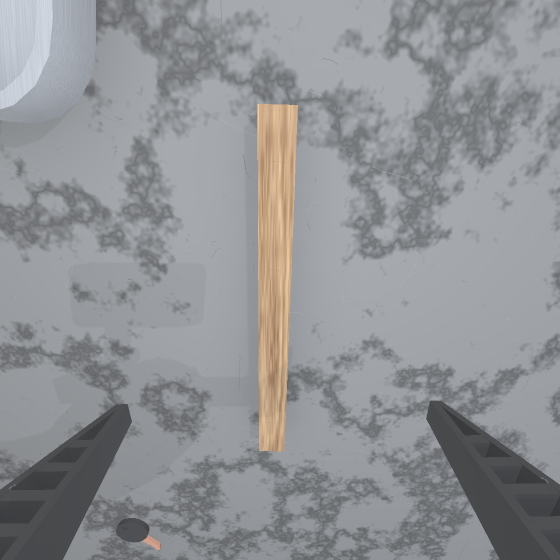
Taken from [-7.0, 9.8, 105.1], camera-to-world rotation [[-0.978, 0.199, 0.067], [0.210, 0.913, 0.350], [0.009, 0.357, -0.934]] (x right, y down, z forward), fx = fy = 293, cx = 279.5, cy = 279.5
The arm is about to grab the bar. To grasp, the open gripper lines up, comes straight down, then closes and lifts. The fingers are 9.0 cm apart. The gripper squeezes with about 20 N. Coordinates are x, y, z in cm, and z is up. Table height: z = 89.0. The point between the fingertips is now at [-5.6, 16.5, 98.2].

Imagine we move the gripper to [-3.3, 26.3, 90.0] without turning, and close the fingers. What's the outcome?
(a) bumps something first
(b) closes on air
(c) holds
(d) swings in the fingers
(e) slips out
c

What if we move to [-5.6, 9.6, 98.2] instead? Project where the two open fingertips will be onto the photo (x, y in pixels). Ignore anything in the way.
[7, 177] and [417, 174]
